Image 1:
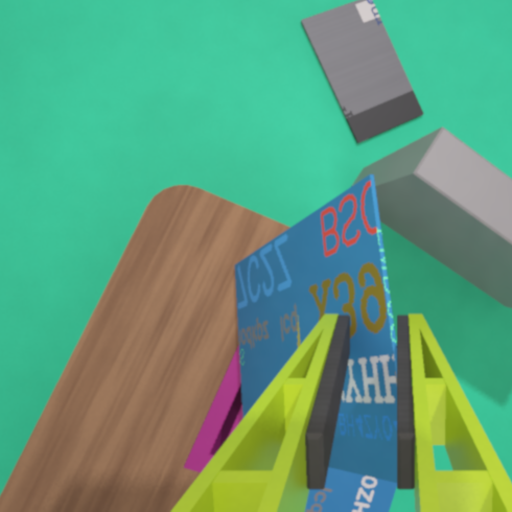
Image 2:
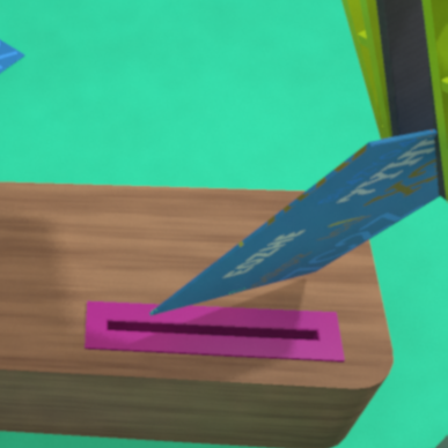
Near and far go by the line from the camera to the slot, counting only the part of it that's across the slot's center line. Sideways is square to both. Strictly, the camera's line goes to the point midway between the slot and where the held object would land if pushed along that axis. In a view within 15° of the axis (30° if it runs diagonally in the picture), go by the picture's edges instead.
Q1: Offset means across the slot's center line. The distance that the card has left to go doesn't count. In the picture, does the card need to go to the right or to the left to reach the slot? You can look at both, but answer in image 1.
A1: It needs to go to the right.
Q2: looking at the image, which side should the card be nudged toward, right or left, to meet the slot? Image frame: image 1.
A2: right
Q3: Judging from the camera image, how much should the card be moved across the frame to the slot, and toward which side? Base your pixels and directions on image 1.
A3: 4 mm toward the right
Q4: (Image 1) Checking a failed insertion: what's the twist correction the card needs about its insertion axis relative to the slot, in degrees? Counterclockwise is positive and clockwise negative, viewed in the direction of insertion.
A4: -25°
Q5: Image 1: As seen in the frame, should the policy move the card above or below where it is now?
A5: Below
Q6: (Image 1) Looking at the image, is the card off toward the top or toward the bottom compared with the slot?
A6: It's off toward the top of the image.
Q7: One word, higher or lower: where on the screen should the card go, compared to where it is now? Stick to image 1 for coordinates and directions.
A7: lower
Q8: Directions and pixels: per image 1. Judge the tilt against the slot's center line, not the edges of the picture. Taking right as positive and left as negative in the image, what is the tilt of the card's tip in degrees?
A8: -17°
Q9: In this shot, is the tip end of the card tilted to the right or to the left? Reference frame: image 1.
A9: It's tilted to the left.
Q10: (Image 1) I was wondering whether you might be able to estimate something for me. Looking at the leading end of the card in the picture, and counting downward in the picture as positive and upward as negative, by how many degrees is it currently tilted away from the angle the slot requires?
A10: +14°
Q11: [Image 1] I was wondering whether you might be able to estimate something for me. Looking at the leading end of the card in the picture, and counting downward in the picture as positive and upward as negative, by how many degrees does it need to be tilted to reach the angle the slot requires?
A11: -14°
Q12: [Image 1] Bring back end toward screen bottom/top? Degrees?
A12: Toward screen bottom, 14°
